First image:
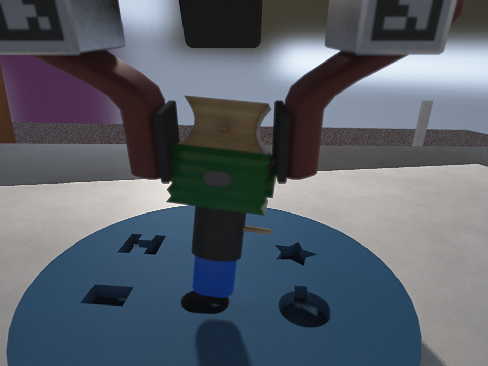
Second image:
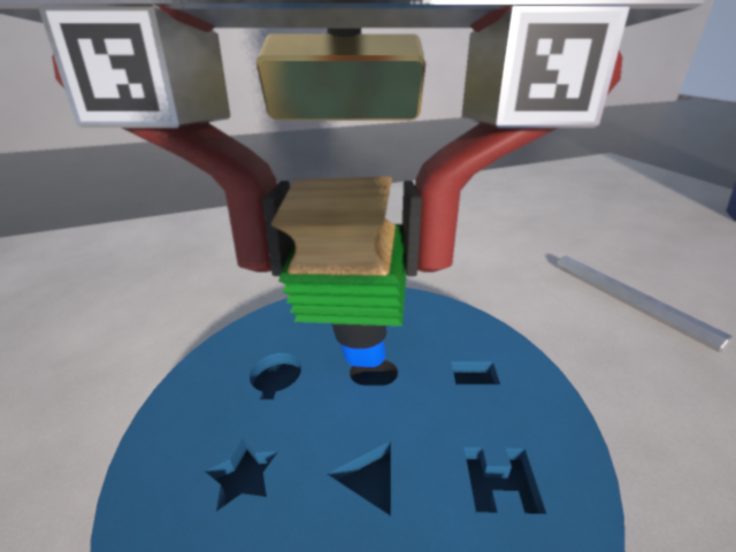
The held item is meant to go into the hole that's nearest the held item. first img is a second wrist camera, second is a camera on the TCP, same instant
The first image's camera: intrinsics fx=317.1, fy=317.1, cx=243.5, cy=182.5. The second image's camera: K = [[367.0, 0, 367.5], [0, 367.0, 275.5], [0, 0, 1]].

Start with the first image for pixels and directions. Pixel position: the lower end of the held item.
(212, 290)

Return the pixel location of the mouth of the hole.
(205, 301)

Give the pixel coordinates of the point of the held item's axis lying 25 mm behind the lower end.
(220, 207)

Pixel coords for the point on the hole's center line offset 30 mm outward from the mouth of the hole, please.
(205, 211)

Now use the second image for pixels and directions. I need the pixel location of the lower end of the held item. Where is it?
(365, 355)

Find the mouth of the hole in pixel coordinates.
(373, 372)

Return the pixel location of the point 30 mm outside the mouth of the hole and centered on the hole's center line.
(369, 291)

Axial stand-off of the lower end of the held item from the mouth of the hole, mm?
5.5 mm

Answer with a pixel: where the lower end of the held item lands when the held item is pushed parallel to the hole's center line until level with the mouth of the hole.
(365, 368)

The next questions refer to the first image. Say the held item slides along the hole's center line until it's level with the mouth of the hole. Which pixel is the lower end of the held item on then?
(212, 305)

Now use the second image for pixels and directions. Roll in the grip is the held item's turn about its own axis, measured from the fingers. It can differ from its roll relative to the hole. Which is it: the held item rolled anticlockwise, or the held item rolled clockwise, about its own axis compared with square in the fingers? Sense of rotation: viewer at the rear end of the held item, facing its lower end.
clockwise

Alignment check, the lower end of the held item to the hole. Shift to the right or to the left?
right

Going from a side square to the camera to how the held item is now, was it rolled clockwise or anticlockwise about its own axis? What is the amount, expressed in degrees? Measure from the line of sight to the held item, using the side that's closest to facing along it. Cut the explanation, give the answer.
clockwise, 17.3°

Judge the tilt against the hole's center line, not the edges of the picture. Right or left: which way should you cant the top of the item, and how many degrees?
Right, 4.1 degrees

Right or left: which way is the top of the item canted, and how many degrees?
Left, 4.1 degrees

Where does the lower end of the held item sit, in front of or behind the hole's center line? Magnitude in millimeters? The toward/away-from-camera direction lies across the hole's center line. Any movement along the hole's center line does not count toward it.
behind, 1.7 mm

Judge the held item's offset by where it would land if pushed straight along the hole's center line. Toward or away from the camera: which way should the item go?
Toward the camera

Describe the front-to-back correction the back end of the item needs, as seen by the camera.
Leaning away from the camera

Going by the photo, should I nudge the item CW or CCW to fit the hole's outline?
Nudge it 5.8° CCW.

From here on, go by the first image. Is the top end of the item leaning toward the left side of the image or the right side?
Right side

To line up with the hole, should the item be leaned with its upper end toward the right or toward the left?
Its upper end should be leaned toward the left.
